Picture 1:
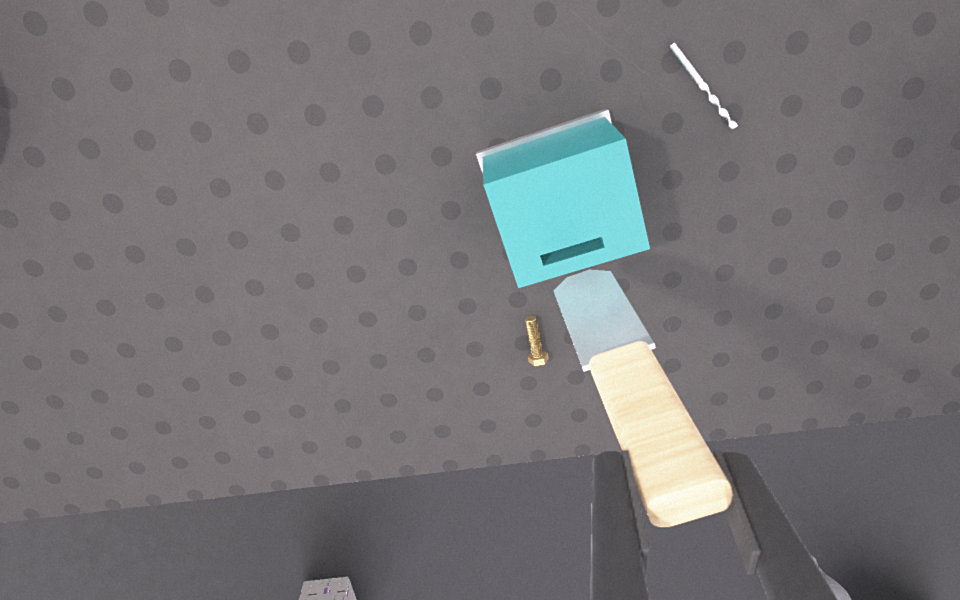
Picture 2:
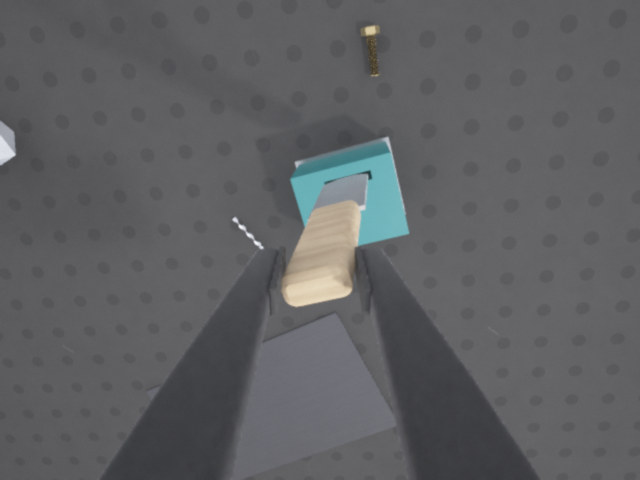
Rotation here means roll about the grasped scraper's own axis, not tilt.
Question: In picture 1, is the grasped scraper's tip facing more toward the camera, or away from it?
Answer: Away
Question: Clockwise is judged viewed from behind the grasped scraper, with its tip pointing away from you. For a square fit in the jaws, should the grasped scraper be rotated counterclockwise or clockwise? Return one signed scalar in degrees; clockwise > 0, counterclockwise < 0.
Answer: +17
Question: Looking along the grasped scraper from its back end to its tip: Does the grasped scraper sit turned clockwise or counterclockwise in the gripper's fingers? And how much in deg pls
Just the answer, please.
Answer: 17° counterclockwise
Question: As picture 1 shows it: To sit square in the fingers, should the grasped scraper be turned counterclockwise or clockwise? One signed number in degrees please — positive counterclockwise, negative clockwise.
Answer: -17
